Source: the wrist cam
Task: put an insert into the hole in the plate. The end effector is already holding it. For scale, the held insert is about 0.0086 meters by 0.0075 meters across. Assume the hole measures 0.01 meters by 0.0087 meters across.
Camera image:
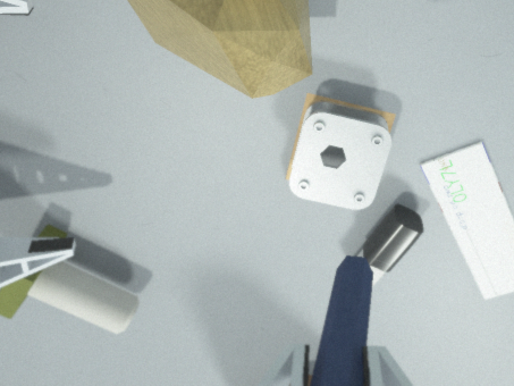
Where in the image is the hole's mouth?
(333, 157)

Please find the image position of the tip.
(355, 270)

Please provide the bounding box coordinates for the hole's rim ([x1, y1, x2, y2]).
[320, 145, 346, 168]

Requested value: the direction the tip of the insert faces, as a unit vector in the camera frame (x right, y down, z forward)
[0.12, -0.23, 0.96]

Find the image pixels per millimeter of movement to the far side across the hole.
2.5

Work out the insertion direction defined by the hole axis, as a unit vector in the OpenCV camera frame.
[-0.01, -0.35, 0.94]

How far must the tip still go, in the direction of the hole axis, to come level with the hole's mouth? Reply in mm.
67.3 mm

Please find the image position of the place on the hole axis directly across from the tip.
(332, 281)

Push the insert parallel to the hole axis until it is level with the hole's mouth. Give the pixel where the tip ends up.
(347, 149)

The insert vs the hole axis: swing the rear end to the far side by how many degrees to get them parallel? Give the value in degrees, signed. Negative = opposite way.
+7.2

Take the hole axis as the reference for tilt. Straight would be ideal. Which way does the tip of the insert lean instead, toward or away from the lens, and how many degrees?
Away from the lens, 7.2°

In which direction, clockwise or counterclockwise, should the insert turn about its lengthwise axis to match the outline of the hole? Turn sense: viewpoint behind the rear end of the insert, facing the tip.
clockwise

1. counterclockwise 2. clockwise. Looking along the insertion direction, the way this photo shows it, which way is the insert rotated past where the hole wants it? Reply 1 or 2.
1

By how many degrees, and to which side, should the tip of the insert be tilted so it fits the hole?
7.1° to the left

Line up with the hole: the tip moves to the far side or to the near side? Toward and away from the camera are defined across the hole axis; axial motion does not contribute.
far side

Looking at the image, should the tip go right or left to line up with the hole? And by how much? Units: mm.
left, 5.3 mm

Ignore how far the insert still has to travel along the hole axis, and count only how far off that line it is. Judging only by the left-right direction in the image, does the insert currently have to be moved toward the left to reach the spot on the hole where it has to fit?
Yes
